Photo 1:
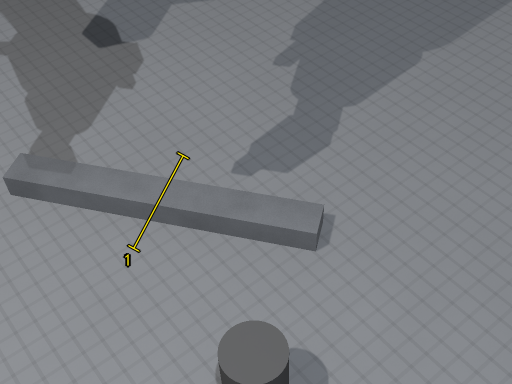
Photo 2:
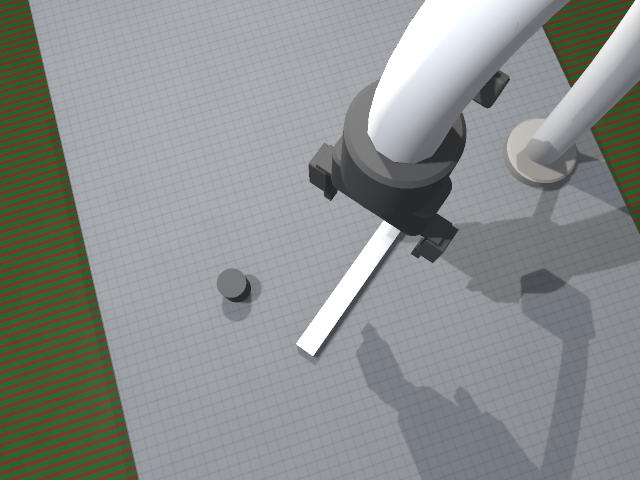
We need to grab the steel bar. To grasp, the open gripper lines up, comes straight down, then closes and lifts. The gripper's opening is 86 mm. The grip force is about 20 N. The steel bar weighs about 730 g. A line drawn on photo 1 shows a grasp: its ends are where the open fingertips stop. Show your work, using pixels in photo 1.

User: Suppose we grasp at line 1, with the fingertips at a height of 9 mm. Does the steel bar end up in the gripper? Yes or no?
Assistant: Open fingertips: (133, 248) and (183, 155)
Way in: clear.
The fingers overlap it by 8 mm from their tips.
Width at the pads: 24 mm
Once gripped, the pads press on it head-on.
Weight: about 730 g
Center of mass: (160, 199), 0 mm horizontally from the middle of where it's gripped
The pads can hold that.
Answer: Yes
